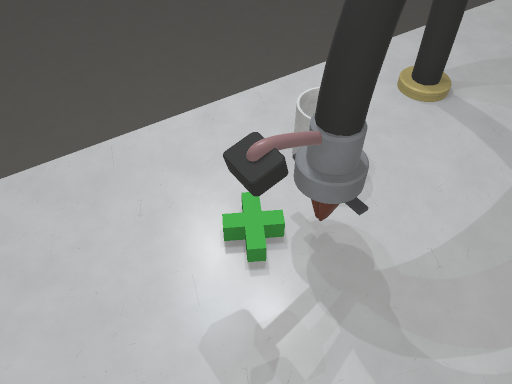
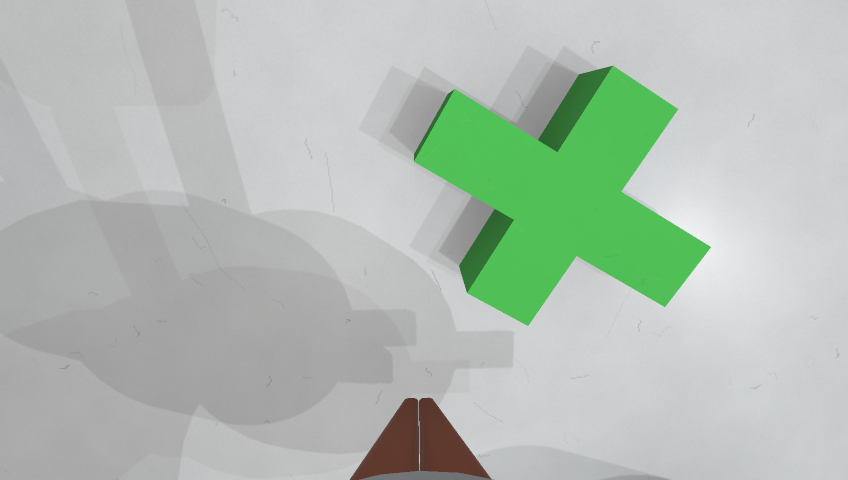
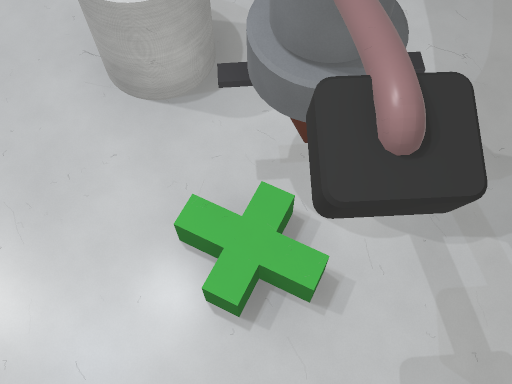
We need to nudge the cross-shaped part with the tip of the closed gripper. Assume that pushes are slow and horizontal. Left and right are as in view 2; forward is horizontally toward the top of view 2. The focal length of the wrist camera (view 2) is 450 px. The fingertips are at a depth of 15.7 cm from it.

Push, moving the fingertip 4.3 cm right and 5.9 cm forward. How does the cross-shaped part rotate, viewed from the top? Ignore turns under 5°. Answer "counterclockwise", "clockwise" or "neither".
counterclockwise
